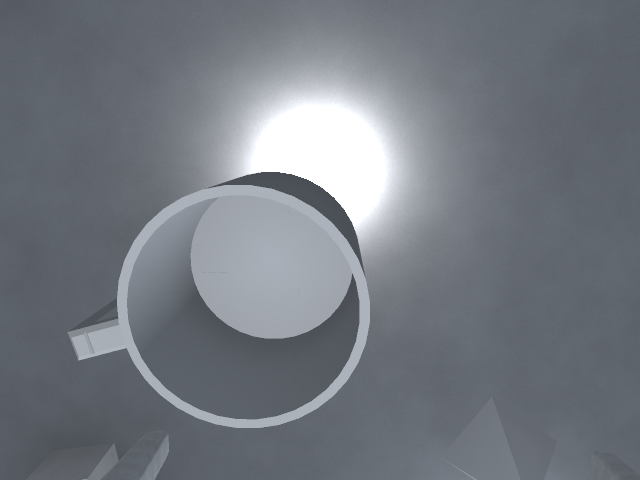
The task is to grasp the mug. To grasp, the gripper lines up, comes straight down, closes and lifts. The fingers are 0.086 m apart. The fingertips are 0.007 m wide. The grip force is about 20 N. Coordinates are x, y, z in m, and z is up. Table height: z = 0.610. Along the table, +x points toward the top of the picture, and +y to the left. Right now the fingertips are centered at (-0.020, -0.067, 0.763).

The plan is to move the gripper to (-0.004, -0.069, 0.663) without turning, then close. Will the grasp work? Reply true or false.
true
